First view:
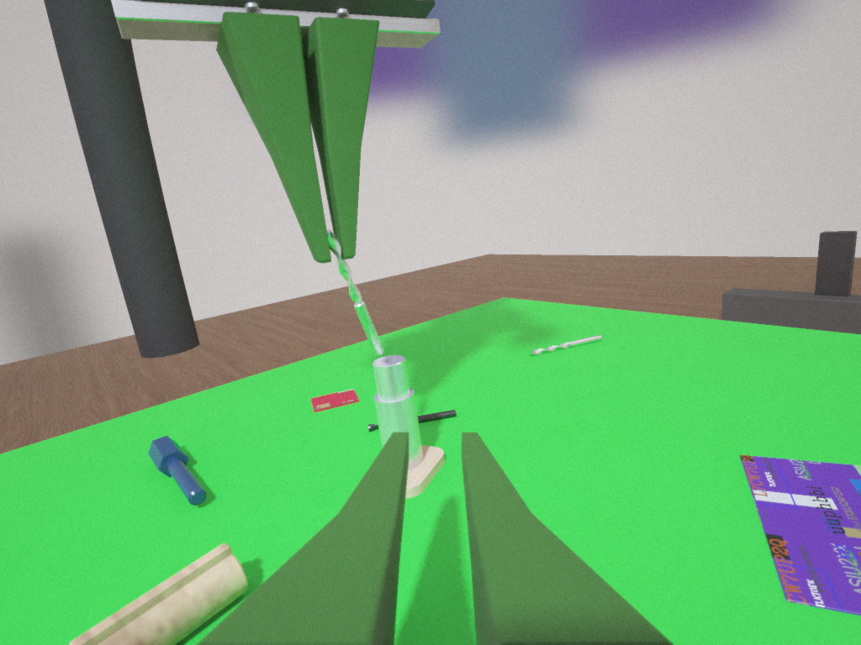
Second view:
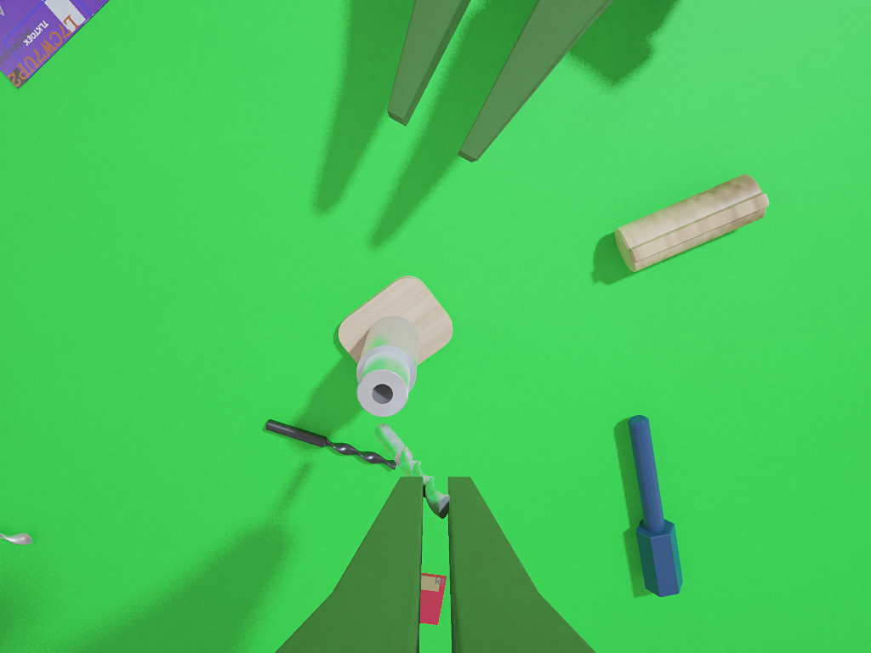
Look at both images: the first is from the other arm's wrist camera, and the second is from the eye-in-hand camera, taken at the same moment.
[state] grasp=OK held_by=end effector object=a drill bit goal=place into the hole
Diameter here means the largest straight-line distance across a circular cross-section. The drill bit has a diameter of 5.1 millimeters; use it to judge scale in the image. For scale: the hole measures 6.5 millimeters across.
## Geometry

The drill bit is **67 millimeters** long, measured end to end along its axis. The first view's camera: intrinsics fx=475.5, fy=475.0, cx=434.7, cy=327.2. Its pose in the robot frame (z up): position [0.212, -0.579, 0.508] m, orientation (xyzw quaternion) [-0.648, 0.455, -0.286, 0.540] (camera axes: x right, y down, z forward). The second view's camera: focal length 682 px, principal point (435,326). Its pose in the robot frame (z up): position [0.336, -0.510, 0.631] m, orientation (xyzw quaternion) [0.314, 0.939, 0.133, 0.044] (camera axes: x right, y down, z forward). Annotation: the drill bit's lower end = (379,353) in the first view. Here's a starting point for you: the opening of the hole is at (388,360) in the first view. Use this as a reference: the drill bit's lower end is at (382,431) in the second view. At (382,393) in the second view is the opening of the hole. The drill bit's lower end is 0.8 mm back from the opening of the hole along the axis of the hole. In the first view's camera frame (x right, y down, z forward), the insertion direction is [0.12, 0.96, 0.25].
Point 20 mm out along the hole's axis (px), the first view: (382,320)
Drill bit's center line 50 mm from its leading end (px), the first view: (342,265)
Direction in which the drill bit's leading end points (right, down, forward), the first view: [0.27, 0.82, 0.51]
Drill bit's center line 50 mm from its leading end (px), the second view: (424,482)
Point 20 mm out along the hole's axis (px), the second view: (376,421)
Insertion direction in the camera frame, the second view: [0.00, -0.28, 0.96]
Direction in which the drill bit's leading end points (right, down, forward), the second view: [-0.27, -0.10, 0.96]
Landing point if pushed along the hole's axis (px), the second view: (382,430)
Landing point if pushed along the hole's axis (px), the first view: (380,354)

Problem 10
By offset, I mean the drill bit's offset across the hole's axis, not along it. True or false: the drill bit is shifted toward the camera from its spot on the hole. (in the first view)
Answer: False

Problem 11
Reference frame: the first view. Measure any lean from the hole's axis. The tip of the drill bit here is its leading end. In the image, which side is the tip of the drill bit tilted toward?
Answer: Right

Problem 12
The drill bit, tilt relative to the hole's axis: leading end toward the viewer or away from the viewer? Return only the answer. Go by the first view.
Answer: Away

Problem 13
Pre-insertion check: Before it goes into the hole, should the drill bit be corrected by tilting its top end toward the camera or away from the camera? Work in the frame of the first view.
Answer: Its top end should be tilted 15° away from the camera.

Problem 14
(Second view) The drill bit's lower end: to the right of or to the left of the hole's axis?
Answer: Right

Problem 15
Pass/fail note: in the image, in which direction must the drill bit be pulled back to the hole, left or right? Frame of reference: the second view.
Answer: Left

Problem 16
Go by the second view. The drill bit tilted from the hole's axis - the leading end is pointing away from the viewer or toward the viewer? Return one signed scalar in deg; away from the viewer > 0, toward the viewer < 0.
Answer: 13

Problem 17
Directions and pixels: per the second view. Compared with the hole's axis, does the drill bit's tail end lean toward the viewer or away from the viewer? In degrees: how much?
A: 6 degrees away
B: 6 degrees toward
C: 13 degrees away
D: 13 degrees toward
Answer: D
